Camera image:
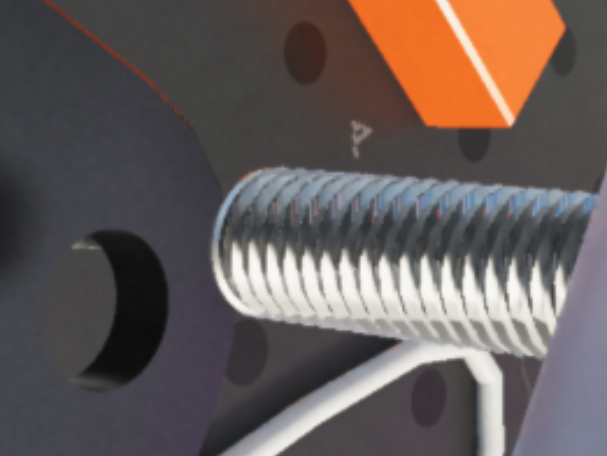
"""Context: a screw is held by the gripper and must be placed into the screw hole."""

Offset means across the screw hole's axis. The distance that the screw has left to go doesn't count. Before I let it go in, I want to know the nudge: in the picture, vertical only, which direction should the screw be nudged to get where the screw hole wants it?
Down
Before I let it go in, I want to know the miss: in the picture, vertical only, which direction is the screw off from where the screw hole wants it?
Up
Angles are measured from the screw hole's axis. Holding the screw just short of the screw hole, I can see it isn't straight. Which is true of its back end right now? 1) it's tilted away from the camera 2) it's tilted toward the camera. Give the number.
2
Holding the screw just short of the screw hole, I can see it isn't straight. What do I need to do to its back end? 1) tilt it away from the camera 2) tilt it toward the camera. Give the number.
1
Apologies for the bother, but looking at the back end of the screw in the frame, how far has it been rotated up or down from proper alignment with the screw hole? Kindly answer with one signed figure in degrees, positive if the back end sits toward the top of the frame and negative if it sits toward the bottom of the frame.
-2°
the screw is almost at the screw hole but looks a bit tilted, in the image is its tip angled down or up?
its tip is angled up.
